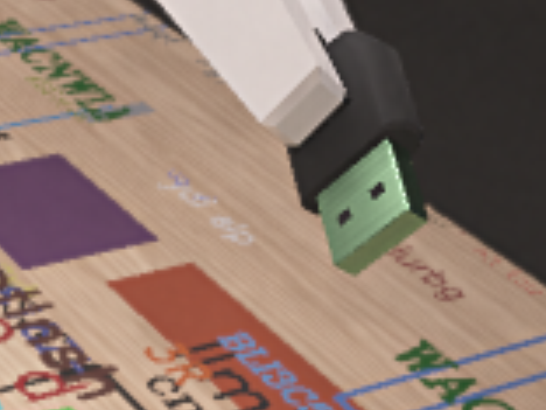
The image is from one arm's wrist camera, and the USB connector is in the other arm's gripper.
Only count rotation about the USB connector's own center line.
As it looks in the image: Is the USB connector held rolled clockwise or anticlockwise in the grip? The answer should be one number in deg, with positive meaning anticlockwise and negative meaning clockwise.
7

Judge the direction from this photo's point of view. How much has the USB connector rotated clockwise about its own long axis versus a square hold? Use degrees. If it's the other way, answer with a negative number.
-7

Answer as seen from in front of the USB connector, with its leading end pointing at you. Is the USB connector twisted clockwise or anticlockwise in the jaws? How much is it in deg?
Anticlockwise, 7 deg

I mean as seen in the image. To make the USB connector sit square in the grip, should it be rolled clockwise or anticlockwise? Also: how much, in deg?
Clockwise, 7 deg
